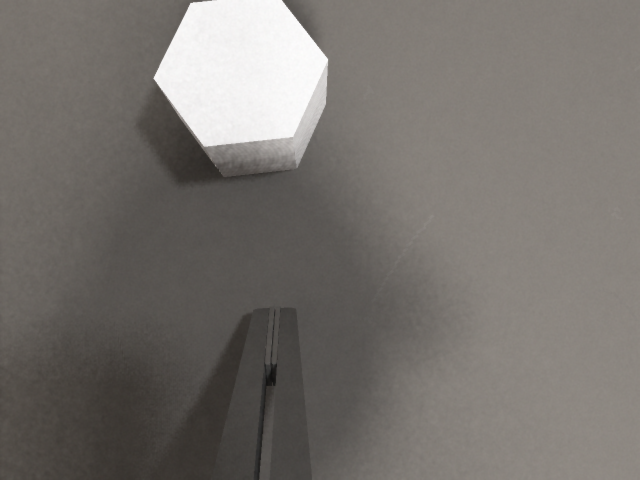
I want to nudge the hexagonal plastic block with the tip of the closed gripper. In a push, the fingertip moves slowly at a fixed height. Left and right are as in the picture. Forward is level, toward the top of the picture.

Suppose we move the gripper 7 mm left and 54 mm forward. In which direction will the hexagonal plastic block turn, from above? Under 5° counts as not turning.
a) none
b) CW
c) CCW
a
